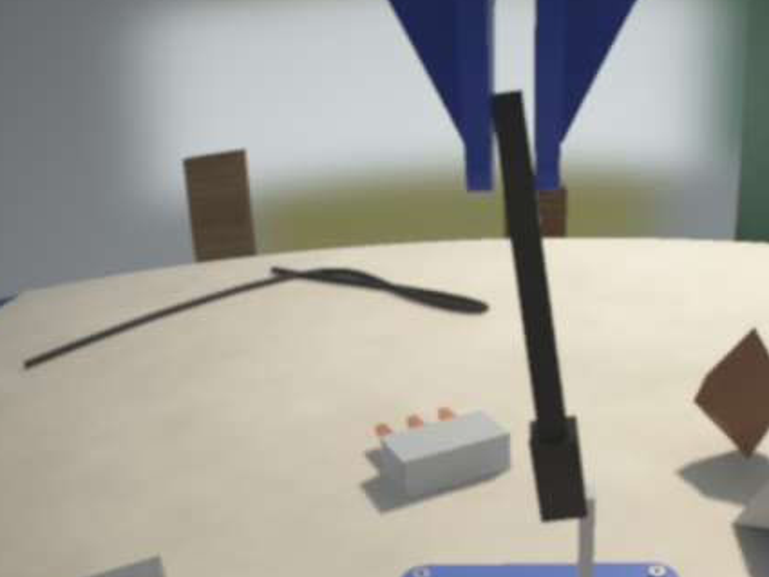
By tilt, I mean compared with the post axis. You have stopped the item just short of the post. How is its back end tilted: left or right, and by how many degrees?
Left, 7°

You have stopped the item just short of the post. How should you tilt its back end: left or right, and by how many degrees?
Right, 7°

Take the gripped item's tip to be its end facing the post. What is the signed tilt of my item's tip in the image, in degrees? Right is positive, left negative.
7°

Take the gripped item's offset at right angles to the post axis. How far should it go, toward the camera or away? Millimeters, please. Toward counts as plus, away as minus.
-10 mm

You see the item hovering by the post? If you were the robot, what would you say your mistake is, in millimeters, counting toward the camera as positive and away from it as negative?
+10 mm

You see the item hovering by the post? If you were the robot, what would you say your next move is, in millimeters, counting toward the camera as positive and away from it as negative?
-10 mm

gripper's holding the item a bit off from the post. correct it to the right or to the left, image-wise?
to the right

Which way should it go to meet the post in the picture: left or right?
Right

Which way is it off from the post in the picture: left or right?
Left
